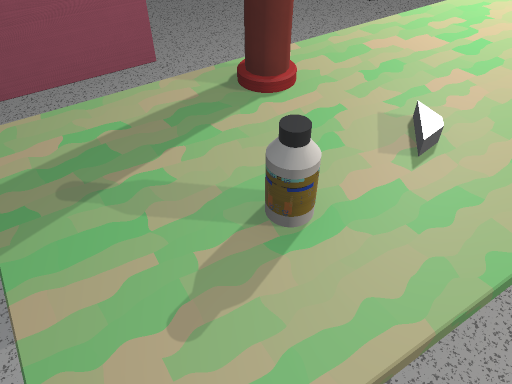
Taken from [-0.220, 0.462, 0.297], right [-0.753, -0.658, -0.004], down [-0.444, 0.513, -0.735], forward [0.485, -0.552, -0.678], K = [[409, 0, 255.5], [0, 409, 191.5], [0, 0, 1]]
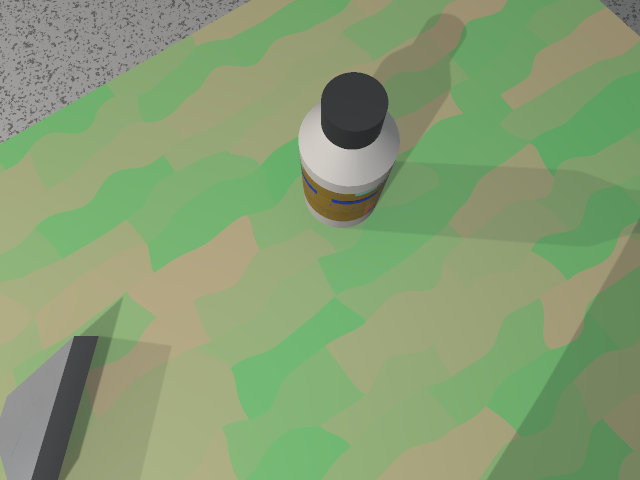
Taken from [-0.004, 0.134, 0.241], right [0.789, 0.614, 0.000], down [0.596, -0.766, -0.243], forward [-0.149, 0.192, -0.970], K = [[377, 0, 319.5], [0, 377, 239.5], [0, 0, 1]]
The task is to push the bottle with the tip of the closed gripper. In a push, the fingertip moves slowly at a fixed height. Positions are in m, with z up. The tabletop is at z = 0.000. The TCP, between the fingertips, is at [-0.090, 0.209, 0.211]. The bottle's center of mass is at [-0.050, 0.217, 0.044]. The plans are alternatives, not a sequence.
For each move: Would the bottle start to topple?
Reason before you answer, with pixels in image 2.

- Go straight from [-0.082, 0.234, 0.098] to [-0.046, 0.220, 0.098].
Center of mass: [345, 164]
Path: [318, 43] to [365, 109]
The push is 0.098 m up, and the edge of the base is 0.025 m past the center of mass.
Tipping takes table friction over about 0.3, and most tables have more.
Answer: Yes.

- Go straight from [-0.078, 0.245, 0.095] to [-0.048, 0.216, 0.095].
Center of mass: [345, 164]
Path: [340, 38] to [354, 116]
The push is 0.095 m up, and the edge of the base is 0.025 m past the center of mass.
Tipping takes table friction over about 0.3, and most tables have more.
Answer: Yes.

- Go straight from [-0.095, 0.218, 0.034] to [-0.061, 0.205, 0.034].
Center of mass: [345, 164]
Path: [286, 129] to [316, 176]
The push is 0.034 m up, and the edge of the base is 0.025 m past the center of mass.
Tipping takes table friction over about 0.7, and most tables have less.
Answer: No.
